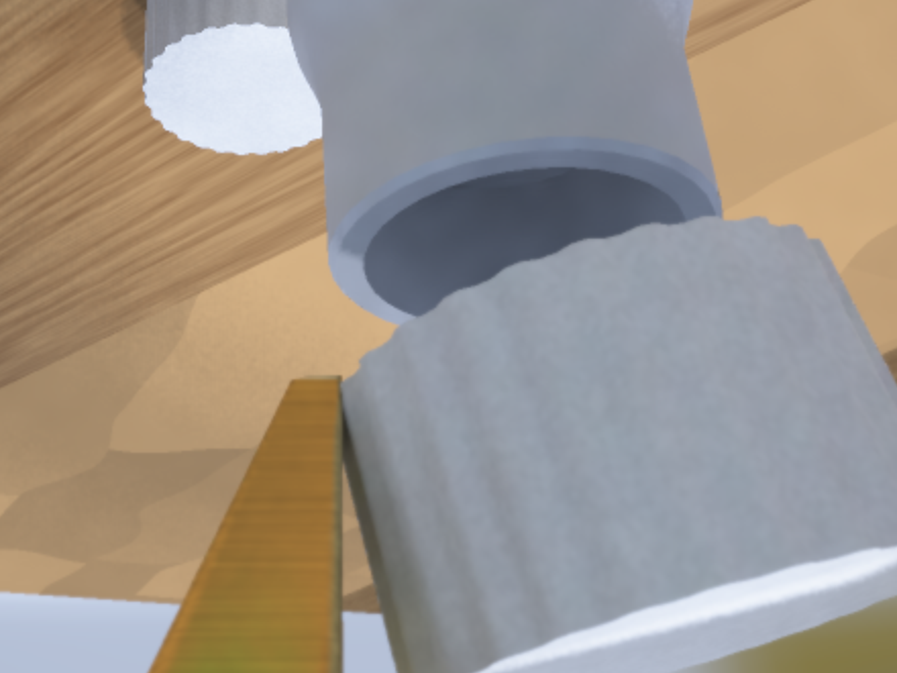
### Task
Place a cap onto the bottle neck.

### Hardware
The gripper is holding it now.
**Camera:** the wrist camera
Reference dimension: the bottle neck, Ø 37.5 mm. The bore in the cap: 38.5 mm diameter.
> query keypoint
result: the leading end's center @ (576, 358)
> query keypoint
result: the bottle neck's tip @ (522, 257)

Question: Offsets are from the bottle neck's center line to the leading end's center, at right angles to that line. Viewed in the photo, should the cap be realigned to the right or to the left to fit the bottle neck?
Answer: Left
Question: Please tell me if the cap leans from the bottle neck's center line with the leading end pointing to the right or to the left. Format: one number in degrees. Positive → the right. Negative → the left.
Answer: -11
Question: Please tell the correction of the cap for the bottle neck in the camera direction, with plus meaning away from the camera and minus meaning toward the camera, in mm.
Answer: +4.9 mm
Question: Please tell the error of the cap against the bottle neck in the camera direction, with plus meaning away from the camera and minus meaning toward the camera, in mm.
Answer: -4.9 mm
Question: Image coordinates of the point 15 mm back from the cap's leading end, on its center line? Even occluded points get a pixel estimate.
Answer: (639, 524)
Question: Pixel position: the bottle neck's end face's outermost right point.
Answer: (715, 228)
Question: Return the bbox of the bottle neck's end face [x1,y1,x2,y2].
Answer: [336, 149, 714, 337]
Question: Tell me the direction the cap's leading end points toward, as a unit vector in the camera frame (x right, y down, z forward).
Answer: [-0.24, -0.85, 0.47]
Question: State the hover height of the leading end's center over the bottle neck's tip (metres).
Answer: 0.0133
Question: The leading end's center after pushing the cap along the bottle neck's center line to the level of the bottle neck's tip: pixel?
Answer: (555, 226)
